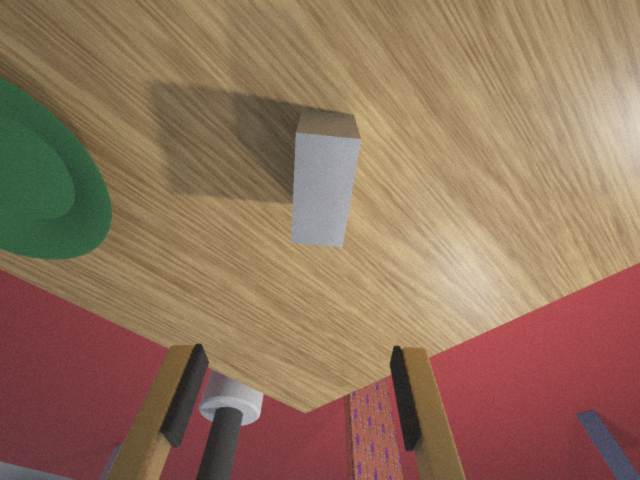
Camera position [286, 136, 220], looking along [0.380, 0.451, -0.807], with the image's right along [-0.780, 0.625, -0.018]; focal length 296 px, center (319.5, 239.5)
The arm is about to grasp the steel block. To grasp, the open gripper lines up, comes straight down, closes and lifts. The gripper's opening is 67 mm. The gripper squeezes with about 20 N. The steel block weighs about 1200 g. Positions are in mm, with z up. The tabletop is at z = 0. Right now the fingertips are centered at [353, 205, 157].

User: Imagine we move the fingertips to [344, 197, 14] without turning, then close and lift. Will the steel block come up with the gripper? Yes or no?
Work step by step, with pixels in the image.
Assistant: Open fingertips: [269, 165] and [361, 165]
Their height above the table: 14 mm
Way in: clear.
The fingers overlap it by 41 mm from their tips.
Width at the pads: 36 mm
Once gripped, the pads press on it head-on.
Weight: about 1200 g
Center of mass: [322, 178], 4 mm horizontally from the middle of where it's gripped
The pads can hold that.
Answer: Yes

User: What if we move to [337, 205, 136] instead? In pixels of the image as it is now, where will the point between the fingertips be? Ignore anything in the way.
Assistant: [332, 291]

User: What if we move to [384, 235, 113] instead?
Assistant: [297, 326]
